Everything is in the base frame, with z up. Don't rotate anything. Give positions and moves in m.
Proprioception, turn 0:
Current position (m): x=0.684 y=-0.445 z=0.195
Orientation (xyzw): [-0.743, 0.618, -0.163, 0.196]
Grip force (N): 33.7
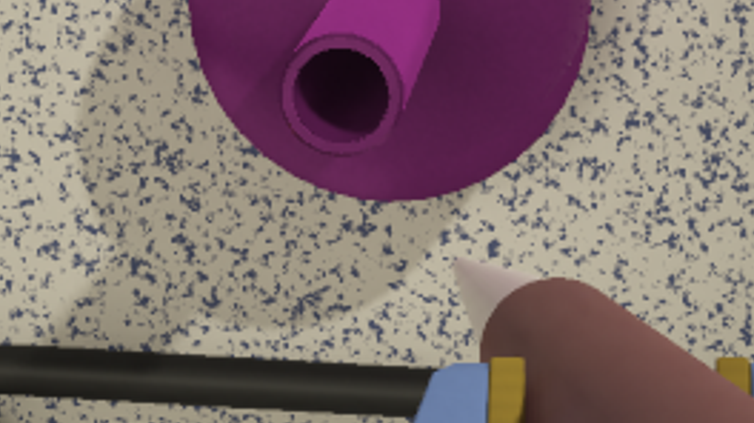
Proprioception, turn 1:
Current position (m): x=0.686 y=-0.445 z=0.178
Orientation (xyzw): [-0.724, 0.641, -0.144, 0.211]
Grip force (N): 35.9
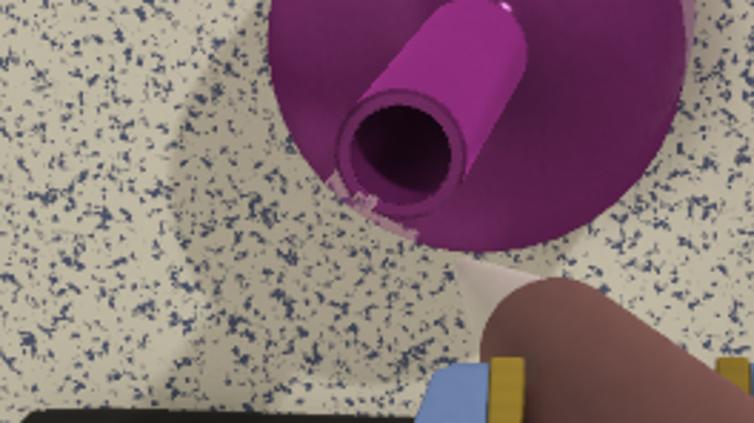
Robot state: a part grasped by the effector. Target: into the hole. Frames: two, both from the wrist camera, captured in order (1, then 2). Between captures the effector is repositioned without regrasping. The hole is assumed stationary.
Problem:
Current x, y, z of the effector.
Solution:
x=0.686 y=-0.445 z=0.178

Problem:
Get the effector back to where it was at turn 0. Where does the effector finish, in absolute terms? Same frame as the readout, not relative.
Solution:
x=0.684 y=-0.445 z=0.195
